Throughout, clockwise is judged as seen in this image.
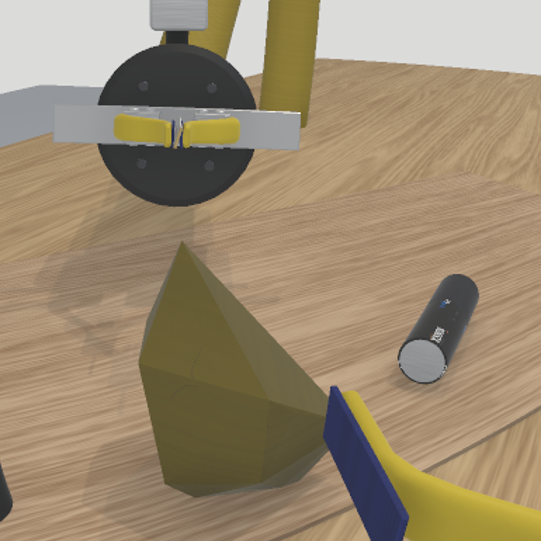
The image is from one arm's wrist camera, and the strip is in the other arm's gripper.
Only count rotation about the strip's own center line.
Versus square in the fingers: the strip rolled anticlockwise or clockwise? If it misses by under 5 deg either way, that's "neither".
clockwise
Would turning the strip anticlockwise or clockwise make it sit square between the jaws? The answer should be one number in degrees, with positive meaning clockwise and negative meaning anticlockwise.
-16
